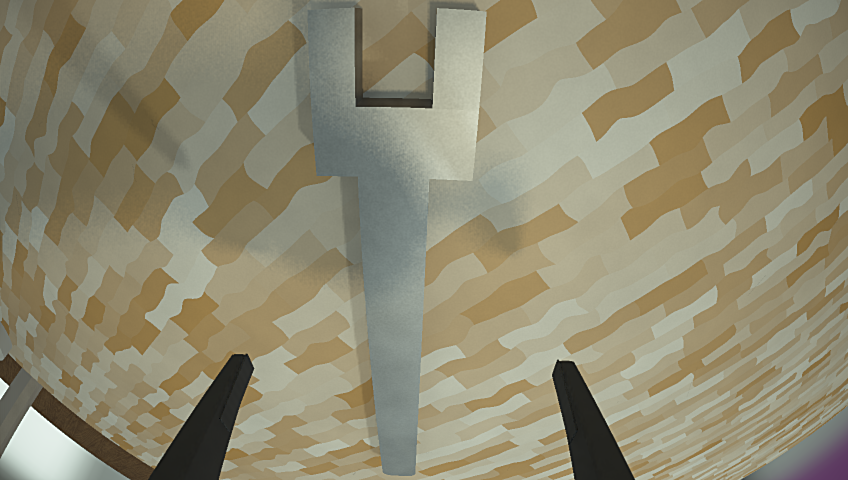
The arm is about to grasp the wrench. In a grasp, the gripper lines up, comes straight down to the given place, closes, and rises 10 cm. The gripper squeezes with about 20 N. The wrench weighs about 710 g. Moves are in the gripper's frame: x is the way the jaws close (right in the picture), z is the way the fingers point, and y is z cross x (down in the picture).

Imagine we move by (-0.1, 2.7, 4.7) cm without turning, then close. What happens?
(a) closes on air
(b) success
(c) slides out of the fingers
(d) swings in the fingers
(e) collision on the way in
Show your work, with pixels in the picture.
Open fingertips: (300, 320) and (514, 323)
Their height above the table: 0.6 cm
Way in: clear.
The fingers overlap it by 0.7 cm from their tips.
Width at the pads: 2.2 cm
Once gripped, the pads press on it head-on.
Weight: about 710 g
Center of mass: (396, 325), 0.1 cm horizontally from the middle of where it's gripped
The pads can hold that.
Answer: b
